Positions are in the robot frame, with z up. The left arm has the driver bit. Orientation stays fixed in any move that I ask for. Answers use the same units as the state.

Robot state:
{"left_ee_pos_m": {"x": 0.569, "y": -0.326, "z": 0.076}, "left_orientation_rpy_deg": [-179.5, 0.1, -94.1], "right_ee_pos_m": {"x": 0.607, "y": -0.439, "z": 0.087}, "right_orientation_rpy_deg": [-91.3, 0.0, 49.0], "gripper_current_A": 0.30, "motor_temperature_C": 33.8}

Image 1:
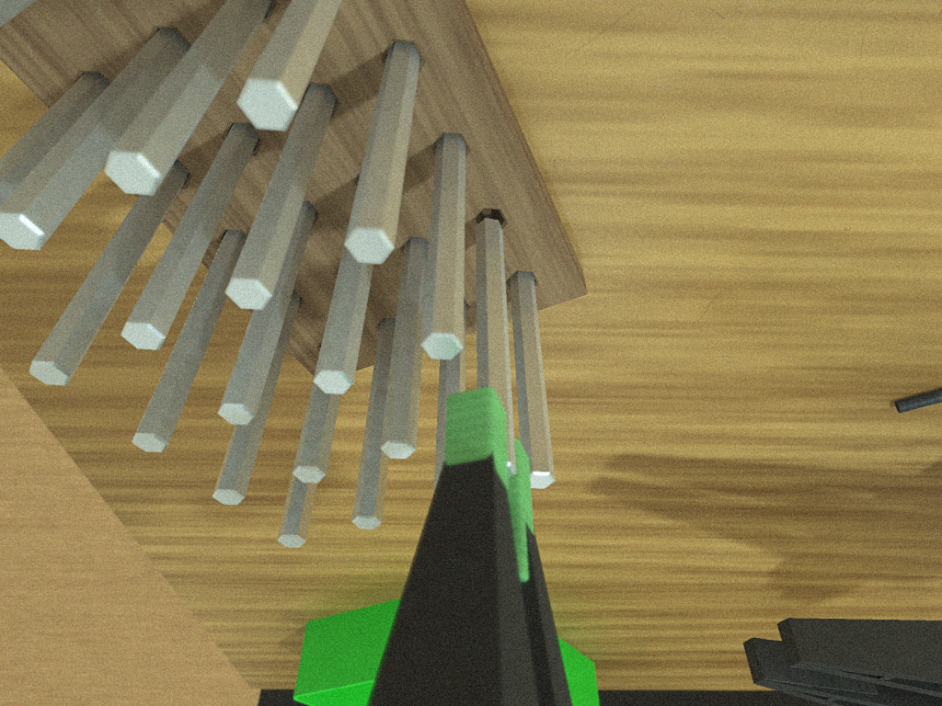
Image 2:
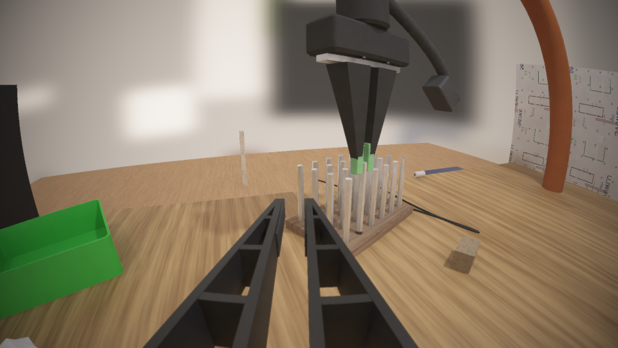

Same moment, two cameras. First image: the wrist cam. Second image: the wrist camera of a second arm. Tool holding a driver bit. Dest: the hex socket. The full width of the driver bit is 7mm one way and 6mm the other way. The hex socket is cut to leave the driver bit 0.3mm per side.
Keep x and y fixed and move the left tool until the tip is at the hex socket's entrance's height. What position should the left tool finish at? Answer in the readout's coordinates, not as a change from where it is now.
{"x": 0.569, "y": -0.326, "z": 0.074}
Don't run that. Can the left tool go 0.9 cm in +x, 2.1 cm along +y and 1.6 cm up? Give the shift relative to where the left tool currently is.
{"x": 0.009, "y": 0.021, "z": 0.016}
